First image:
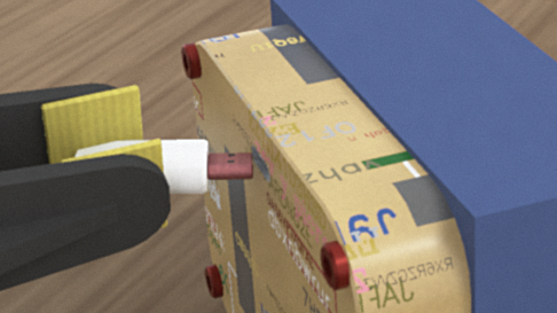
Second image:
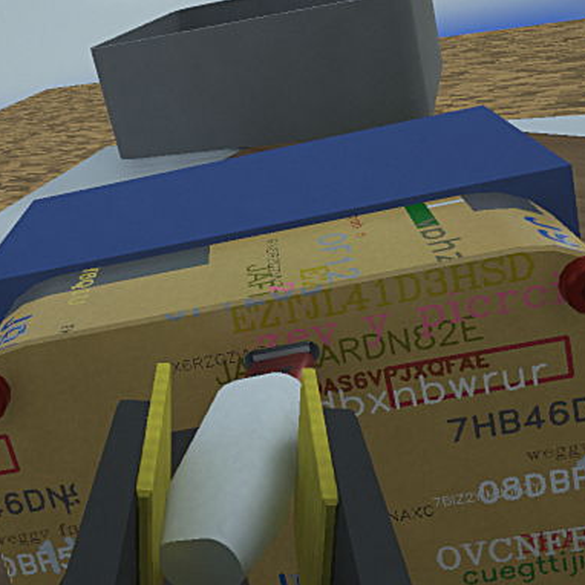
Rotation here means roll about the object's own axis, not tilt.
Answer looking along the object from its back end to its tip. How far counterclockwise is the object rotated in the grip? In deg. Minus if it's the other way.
26.6
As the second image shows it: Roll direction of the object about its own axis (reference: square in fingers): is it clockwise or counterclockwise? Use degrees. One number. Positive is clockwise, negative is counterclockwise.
-26.6
